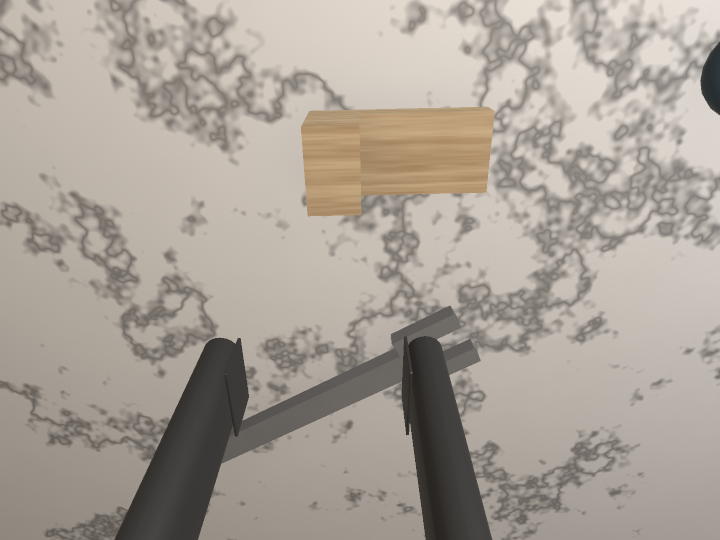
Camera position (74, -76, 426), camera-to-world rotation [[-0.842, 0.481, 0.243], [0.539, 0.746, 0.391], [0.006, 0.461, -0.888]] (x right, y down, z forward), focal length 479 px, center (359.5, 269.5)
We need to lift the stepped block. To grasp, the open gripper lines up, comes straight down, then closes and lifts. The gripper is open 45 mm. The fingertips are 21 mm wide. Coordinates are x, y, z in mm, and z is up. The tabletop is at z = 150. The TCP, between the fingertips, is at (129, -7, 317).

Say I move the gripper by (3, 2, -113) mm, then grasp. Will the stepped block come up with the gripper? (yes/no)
no

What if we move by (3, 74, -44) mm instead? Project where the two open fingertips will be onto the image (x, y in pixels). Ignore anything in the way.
(370, 419) and (475, 418)

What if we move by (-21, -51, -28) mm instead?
(210, 155) and (368, 154)

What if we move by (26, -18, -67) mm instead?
(200, 260) and (310, 259)

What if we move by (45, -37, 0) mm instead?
(33, 348) and (195, 347)

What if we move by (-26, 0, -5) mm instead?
(321, 317) and (481, 316)

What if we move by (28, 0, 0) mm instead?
(170, 408) and (320, 407)

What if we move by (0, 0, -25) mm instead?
(260, 318) and (396, 317)

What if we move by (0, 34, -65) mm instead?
(324, 324) and (428, 323)
